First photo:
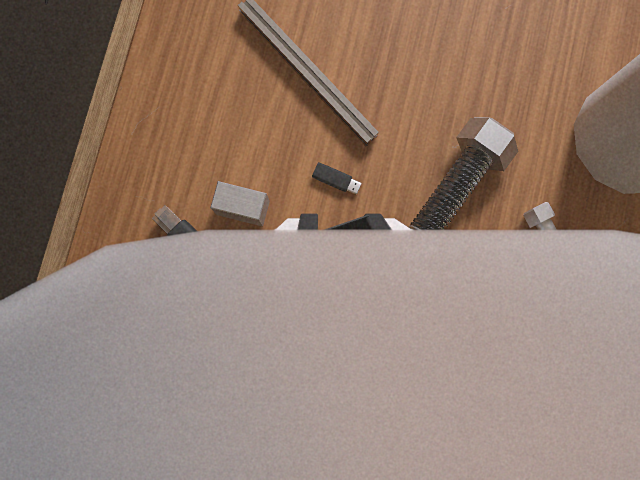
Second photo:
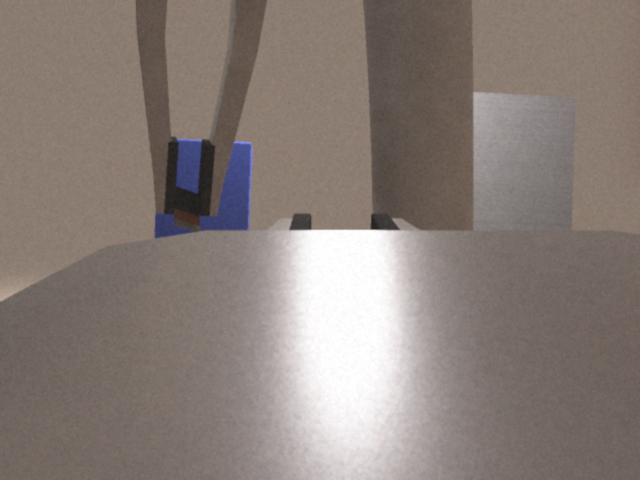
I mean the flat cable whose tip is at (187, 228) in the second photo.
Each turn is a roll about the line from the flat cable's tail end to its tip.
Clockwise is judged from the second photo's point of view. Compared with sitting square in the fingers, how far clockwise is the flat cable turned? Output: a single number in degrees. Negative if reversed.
+24
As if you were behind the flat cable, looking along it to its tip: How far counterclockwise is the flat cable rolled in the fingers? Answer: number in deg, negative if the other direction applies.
+24
